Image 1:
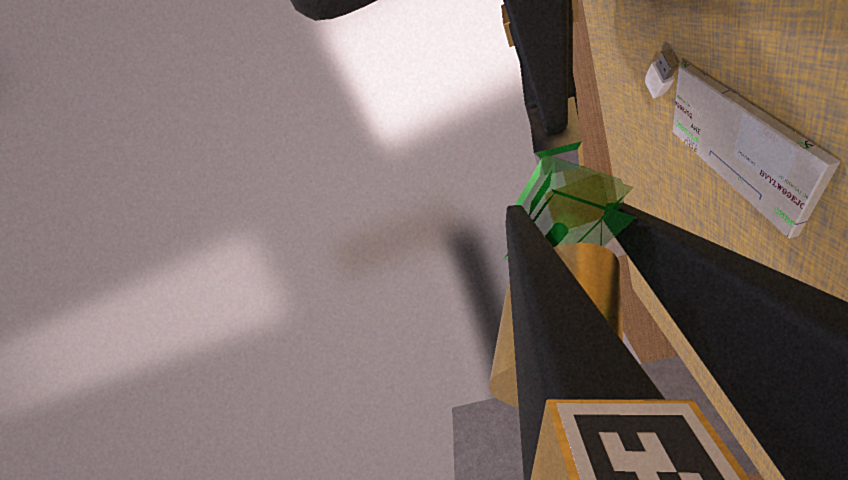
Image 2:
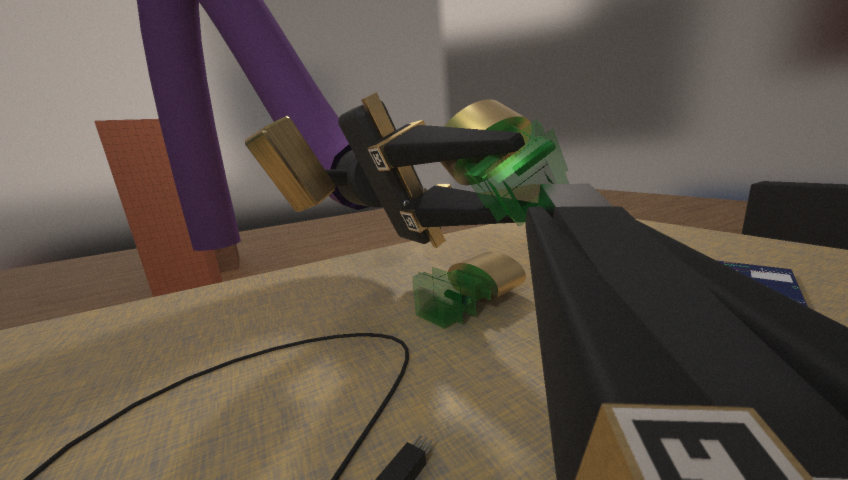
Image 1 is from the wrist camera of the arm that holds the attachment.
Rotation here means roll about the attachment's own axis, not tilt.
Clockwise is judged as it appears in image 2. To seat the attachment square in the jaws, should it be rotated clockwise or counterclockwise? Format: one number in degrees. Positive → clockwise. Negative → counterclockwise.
13
